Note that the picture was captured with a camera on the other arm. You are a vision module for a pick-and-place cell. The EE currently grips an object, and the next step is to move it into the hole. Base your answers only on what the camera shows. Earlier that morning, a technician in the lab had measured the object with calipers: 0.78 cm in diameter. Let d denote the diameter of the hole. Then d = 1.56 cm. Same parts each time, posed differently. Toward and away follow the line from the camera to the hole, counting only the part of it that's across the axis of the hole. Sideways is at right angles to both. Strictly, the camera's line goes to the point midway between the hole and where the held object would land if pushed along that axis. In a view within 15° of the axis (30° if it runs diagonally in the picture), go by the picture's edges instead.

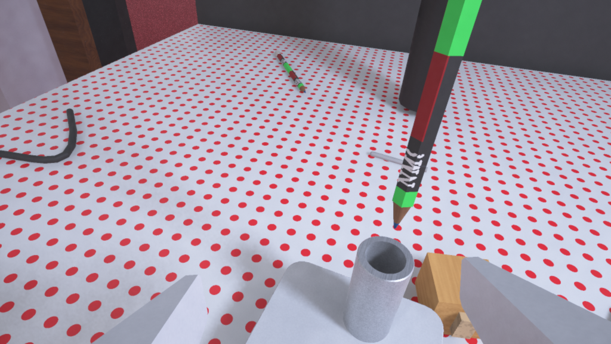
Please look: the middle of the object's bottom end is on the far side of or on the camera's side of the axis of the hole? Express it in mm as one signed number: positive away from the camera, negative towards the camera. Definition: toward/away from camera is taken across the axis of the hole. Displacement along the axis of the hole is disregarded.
-0.9

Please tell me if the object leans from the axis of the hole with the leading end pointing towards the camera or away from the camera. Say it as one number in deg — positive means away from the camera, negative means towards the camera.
0

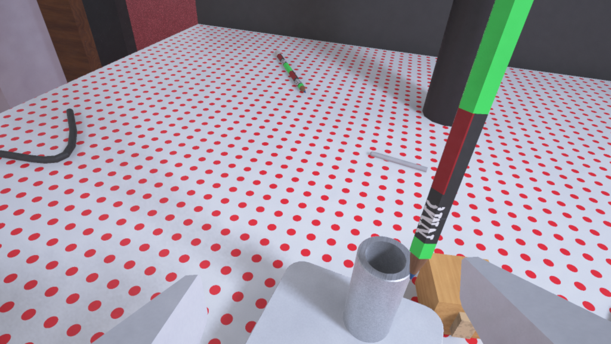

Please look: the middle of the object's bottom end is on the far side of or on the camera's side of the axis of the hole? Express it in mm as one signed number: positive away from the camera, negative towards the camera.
-10.1

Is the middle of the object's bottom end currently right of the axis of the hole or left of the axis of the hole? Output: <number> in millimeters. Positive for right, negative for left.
10.5

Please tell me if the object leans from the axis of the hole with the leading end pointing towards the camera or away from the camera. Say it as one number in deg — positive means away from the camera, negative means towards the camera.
-5

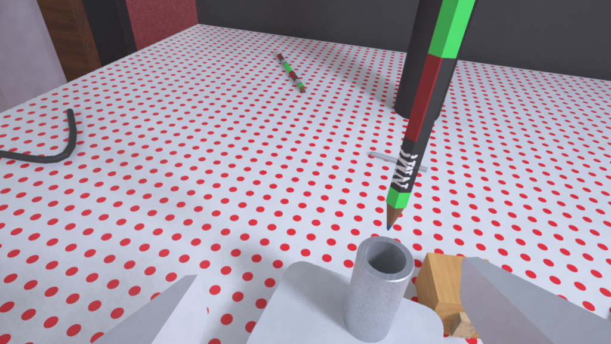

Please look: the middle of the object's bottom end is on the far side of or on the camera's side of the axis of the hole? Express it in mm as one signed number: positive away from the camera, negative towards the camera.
-1.3

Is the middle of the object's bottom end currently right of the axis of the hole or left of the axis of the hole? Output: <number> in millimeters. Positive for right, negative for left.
-2.0

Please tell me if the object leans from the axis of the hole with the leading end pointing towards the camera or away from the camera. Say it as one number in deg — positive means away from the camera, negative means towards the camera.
-3

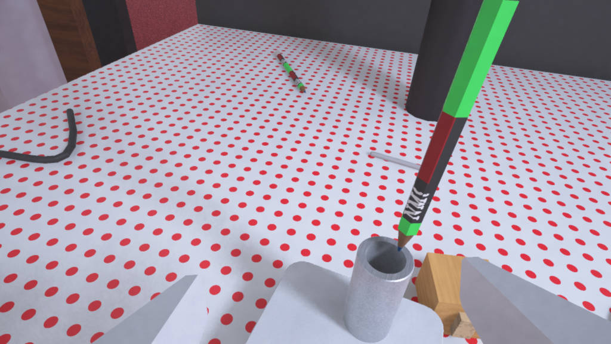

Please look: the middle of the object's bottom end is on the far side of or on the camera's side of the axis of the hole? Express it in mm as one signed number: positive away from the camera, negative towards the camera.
5.3

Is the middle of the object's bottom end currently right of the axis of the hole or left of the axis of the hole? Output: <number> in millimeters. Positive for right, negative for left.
3.8

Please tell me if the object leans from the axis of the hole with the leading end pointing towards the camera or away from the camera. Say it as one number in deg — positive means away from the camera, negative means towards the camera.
1

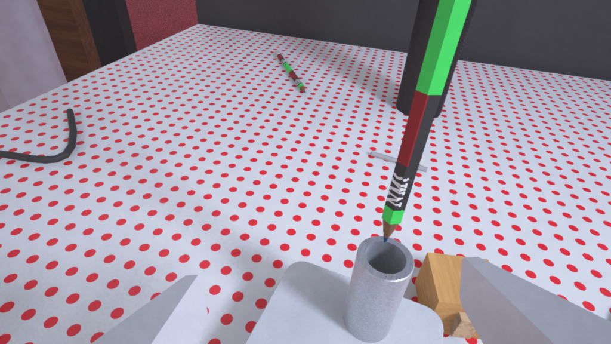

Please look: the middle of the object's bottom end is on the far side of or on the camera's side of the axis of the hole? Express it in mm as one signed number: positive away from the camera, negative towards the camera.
2.5

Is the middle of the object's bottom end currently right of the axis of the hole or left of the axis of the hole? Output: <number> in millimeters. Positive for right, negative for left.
-1.9

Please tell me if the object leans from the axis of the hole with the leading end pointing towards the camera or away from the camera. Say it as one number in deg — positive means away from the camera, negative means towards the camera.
0

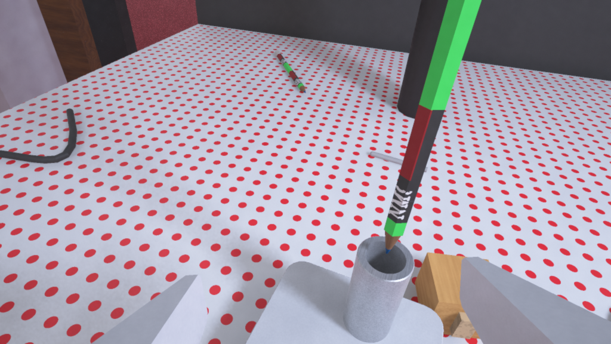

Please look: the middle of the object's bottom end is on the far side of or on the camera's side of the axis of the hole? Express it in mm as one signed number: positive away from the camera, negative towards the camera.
0.0

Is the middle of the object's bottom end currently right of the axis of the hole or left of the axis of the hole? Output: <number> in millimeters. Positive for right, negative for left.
0.0

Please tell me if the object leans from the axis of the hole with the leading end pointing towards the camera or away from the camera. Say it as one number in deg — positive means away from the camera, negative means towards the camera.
0

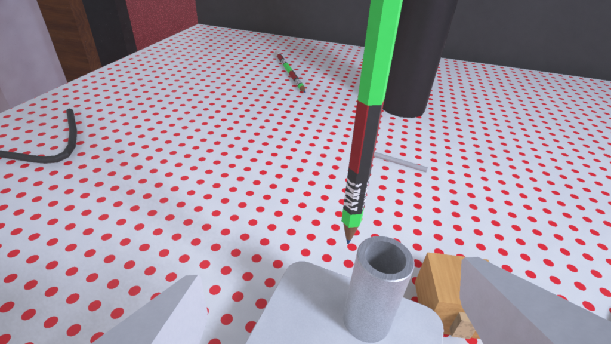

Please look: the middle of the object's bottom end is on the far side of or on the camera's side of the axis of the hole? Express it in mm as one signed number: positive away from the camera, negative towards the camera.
0.3

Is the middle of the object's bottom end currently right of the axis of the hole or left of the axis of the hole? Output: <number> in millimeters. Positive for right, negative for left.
-15.0

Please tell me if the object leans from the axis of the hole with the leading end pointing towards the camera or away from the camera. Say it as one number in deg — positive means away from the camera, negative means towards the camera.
2

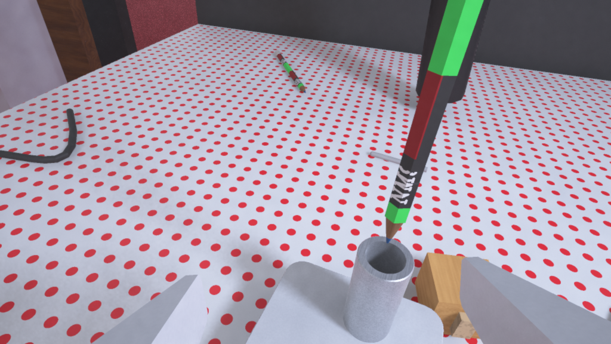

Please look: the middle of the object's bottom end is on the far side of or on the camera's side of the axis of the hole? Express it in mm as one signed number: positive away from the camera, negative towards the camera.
-5.6

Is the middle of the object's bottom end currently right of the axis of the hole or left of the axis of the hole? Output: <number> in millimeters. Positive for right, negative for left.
-0.9
